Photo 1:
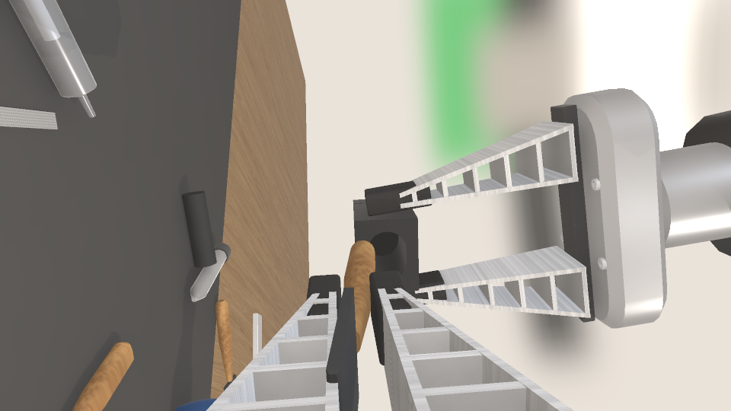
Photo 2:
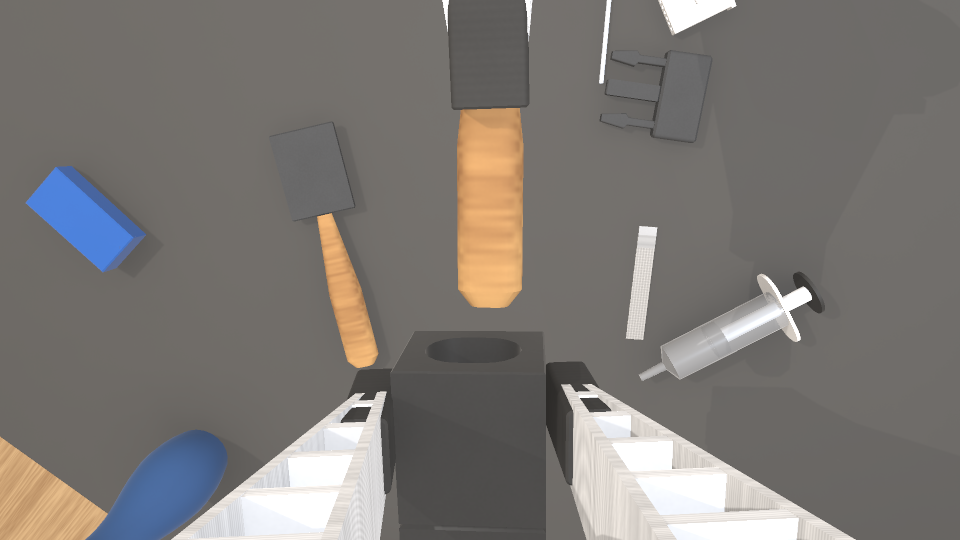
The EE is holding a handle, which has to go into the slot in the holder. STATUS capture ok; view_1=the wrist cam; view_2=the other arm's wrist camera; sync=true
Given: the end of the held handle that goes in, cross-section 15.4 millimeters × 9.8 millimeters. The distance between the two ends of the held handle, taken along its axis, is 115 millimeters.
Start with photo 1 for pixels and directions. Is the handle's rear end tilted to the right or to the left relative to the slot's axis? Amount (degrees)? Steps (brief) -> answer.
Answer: Leading end at [363, 256]
50 mm back along its center line: [356, 304]
If it were straight, that would be at [367, 306]
The difference has a component of 10.5 px to the left
At about 3.25 px/mm, that's 10.5 / 3.25 = 3.2 mm
Its rear end leans asin(3.2 / 50) = 4° that way, so its leading end points to the right
Answer: 4° left

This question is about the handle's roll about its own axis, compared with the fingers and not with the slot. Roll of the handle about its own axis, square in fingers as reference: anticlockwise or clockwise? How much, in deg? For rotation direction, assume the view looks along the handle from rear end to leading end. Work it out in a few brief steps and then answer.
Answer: Across its leading end, its midline runs from [356, 256] to [370, 255]
Square in the fingers, that would run from [356, 256] to [370, 255]
So it's rolled about 0°
Answer: 0°

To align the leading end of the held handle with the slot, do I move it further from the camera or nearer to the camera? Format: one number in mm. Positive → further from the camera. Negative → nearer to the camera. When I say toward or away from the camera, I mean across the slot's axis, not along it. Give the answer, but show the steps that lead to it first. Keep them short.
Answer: Photo 1: leading end at [363, 256], slot at [387, 256]
Photo 2: leading end at [489, 305], slot at [473, 349]
Let g be the gap along the axis, d the offset away from photo 1's camera, and s the offset to the right in photo 1
s ≈ -9.8 mm
In photo 1 it looks -2.6 mm out along the axis: 0.32 g + 0.95 d + 0.07 s = -2.6
In photo 2 it looks 10.5 mm out along the axis: 0.94 g - 0.01 d - 0.35 s = 10.5
Solving: g = 7.5 mm, d = -4.5 mm
Answer: 4.5

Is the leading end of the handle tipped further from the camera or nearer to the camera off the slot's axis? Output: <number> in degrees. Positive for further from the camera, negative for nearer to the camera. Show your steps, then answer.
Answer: Leading end at [363, 256]
50 mm back along its center line: [356, 304]
If it were straight, that would be at [367, 306]
The difference has a component of 3.8 px nearer to the camera
At about 3.05 px/mm, that's 3.8 / 3.05 = 1.2 mm
Its rear end leans asin(1.2 / 50) = 1° that way, so its leading end points further from the camera
Answer: 1

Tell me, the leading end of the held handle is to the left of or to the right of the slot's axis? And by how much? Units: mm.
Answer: 9.8 mm left

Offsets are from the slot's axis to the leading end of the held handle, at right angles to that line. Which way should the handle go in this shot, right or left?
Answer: It should go right.
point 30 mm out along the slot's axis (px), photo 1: [393, 281]
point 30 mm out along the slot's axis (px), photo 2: [469, 218]
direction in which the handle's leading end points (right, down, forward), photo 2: [0.00, 0.99, 0.16]
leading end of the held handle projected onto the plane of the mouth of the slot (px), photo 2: [490, 334]
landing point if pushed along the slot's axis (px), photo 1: [362, 250]

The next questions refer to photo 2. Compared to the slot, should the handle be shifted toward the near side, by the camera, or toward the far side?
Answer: Toward the near side, 10.0 mm.

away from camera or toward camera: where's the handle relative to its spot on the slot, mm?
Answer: away from camera, 10.0 mm

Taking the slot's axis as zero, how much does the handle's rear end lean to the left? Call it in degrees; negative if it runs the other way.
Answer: -1
